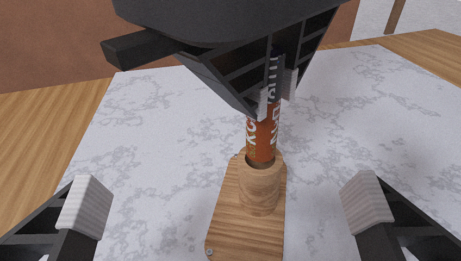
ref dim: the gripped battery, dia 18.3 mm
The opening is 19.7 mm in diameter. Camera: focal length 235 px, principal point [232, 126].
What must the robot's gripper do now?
It's lined up and straight, so push it straight in.
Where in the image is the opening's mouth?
[260, 157]
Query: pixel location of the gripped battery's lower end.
[260, 151]
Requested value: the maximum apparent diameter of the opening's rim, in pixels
31 px
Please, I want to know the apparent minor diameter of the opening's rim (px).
22 px
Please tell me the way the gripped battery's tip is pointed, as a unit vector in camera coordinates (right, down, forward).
[0.04, 0.78, 0.63]
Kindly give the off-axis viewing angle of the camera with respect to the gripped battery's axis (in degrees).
45 degrees
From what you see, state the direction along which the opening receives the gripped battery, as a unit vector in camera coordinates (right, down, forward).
[0.04, 0.78, 0.63]
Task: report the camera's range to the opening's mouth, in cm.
15.3 cm
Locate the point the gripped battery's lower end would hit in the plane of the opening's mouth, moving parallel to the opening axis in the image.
[260, 158]
